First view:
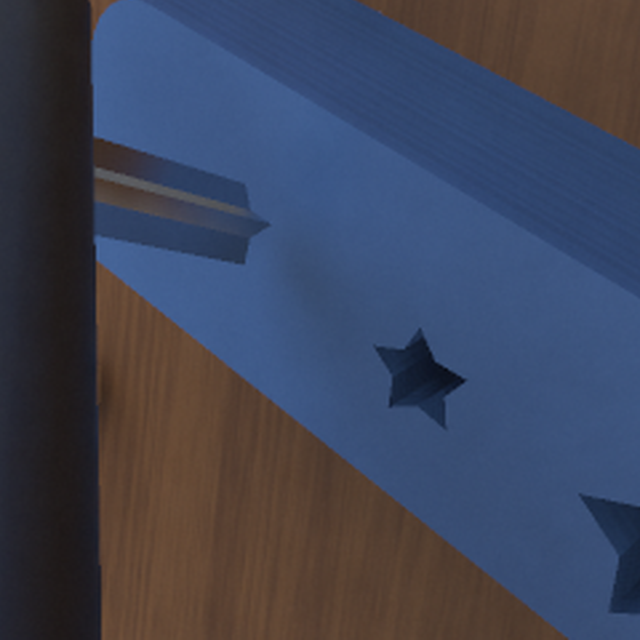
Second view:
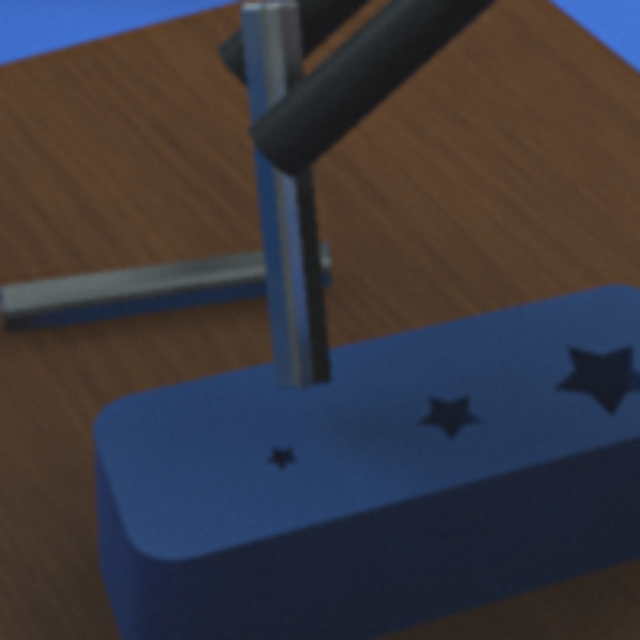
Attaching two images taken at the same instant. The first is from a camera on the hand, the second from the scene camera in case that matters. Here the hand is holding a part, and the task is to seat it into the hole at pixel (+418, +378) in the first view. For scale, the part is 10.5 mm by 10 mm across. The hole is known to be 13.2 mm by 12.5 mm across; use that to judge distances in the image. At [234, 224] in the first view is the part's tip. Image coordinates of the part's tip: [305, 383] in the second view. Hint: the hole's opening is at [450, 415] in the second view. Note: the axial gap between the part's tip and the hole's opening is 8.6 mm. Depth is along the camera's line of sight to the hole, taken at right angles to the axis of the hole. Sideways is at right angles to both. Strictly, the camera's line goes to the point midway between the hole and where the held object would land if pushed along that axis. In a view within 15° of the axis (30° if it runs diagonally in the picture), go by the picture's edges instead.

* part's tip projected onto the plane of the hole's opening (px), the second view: [304, 417]

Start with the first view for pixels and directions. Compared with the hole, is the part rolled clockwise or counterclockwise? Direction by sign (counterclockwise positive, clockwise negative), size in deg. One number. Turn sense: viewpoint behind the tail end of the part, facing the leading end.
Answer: -4

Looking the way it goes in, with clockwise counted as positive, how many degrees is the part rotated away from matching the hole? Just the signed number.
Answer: +4

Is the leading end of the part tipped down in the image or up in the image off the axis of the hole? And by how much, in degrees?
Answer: 13° down

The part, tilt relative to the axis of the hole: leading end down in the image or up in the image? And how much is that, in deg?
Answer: 13° down
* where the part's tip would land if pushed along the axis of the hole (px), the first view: [274, 207]
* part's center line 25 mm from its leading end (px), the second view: [293, 255]
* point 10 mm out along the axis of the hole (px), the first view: [373, 406]
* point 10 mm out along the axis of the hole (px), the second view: [453, 376]
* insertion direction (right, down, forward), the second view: [-0.13, 0.86, 0.50]
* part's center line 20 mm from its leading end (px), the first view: [162, 206]

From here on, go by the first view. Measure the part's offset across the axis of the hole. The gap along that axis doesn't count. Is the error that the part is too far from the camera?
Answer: Yes

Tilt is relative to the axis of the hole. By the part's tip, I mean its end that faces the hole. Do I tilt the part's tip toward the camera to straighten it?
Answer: Yes.

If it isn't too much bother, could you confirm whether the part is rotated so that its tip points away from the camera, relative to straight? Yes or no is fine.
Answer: Yes
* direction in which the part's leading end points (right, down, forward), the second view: [0.07, 0.99, 0.11]
